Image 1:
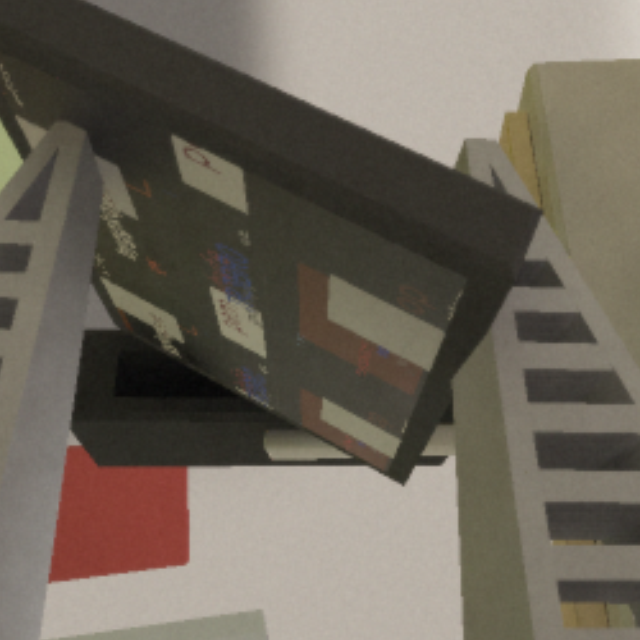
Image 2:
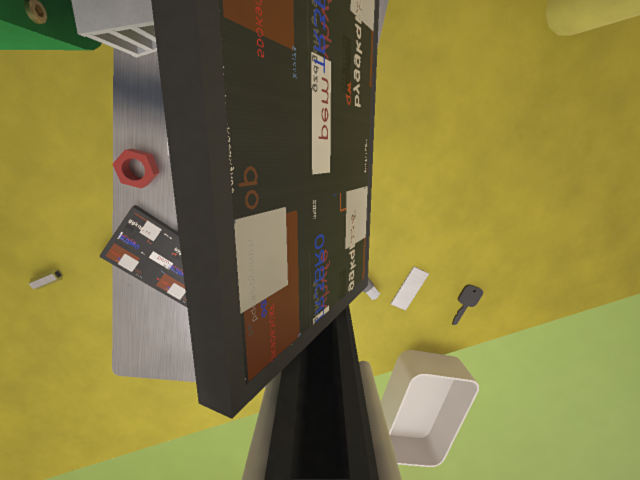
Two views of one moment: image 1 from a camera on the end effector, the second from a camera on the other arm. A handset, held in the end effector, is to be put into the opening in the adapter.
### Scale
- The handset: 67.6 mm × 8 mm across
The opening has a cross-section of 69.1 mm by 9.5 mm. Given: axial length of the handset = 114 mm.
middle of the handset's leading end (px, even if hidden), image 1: (263, 385)
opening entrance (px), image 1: (282, 374)
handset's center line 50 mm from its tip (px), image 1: (250, 304)
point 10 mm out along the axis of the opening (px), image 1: (284, 360)
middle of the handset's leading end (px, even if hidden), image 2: (308, 330)
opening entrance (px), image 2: (319, 347)
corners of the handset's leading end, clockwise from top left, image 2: (206, 406), (347, 285), (364, 289), (231, 418)
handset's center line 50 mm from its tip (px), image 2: (306, 128)
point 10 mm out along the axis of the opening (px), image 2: (319, 312)
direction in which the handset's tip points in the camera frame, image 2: [0.00, 0.96, 0.27]
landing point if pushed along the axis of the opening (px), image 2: (308, 338)
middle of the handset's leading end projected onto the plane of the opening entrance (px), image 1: (263, 388)

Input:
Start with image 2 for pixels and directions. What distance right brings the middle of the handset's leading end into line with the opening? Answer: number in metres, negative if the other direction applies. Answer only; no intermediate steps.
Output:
0.003

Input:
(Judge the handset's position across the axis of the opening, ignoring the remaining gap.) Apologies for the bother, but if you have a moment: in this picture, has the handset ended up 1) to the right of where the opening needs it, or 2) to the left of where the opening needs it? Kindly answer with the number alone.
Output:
2

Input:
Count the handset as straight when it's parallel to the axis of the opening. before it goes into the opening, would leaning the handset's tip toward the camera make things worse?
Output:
yes

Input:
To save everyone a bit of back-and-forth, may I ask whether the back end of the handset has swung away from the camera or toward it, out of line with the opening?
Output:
Away

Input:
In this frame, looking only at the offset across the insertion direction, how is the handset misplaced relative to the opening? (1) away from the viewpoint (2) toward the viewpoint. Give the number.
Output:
1

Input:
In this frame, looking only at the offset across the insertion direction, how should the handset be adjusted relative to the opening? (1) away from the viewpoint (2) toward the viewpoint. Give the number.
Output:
2

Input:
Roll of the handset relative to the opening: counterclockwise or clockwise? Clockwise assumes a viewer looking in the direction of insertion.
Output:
clockwise

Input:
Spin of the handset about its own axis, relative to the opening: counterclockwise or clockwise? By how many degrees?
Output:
clockwise, 28°

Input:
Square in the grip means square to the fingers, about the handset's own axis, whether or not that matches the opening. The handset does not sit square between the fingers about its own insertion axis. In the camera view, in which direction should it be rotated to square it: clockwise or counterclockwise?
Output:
Counterclockwise

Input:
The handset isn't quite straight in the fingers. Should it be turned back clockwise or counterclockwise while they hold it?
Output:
It should be turned back counterclockwise, 27 degrees.

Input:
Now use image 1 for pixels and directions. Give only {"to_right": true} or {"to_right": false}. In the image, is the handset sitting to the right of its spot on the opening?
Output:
{"to_right": false}

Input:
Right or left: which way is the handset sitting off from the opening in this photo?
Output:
left
